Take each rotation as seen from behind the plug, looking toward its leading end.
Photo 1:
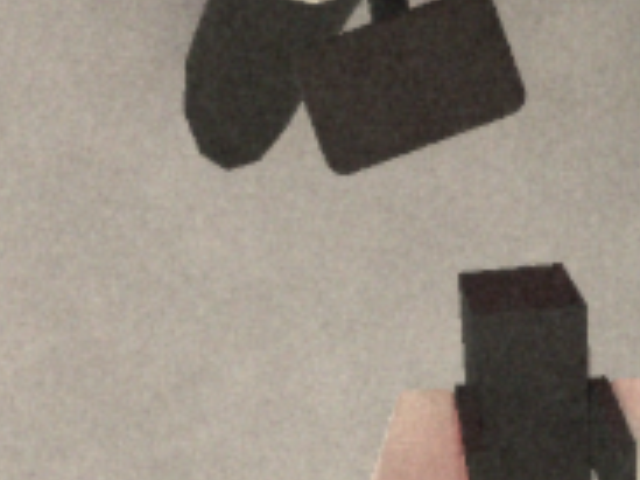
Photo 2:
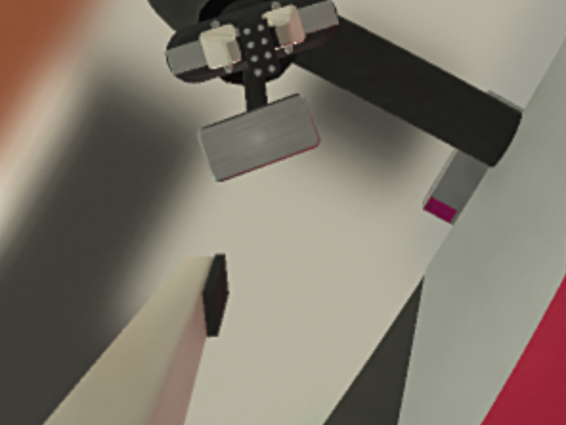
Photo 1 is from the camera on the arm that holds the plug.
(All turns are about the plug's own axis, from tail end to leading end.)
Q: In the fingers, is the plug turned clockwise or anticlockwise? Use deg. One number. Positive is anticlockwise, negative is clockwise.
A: 2
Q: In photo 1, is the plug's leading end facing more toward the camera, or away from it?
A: away
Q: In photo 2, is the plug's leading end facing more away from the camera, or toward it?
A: toward
